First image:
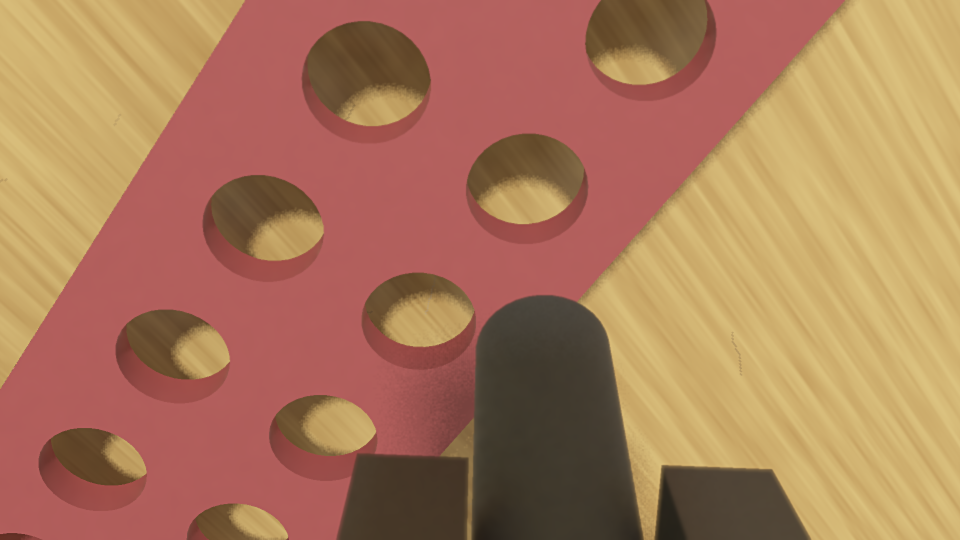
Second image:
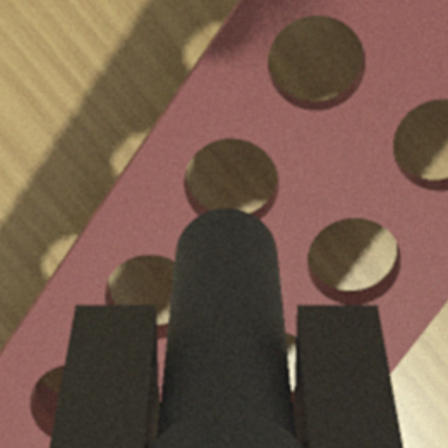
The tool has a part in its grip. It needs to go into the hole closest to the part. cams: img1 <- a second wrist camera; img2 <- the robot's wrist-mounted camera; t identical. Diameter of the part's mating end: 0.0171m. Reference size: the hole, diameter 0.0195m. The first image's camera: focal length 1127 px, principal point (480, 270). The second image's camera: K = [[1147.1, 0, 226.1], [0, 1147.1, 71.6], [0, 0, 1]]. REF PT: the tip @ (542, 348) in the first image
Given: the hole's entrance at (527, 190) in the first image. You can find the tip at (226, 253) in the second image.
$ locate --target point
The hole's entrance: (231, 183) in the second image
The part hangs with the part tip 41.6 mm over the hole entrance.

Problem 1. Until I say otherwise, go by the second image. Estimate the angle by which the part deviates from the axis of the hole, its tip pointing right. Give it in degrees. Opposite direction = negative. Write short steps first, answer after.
Tip at (226, 253)
50 mm back along its center line: (226, 419)
If it were straight, that would be at (217, 411)
The difference has a component of 9.8 px right
At about 7.95 px/mm, that's 9.8 / 7.95 = 1.2 mm
Its back end leans asin(1.2 / 50) = 1° that way, so its tip points left
Final answer: -1
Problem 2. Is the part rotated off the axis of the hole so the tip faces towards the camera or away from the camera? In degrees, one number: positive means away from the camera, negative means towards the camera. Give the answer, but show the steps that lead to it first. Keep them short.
If it were straight, the part would be seen about 23° from end-on
It's seen about 24° from end-on
Its back end leans 24 - 23 = 1° away from the camera, so its tip points towards the camera
Final answer: -1
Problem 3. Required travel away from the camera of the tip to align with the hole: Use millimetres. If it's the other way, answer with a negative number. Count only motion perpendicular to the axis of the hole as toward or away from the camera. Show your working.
The second image: tip at (226, 253), hole at (231, 183)
The first image: tip at (542, 348), hole at (527, 190)
Let g be the gap along the axis, d the offset away from the second image's camera, and s the offset to the right in the second image
s ≈ -0.2 mm
In the second image it looks 11.6 mm out along the axis: 0.34 g + 0.94 d = 11.6
In the first image it looks 20.3 mm out along the axis: 0.43 g - 0.88 d - 0.2 s = 20.3
Solving: g = 41.6 mm, d = -2.7 mm
Final answer: 2.7
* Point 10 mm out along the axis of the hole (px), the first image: (530, 218)
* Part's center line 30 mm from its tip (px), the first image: (553, 502)
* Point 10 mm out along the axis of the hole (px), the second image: (230, 201)
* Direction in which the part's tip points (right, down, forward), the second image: [0.00, -0.27, 0.96]
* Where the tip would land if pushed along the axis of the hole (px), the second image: (231, 171)
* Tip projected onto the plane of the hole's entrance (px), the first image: (526, 205)
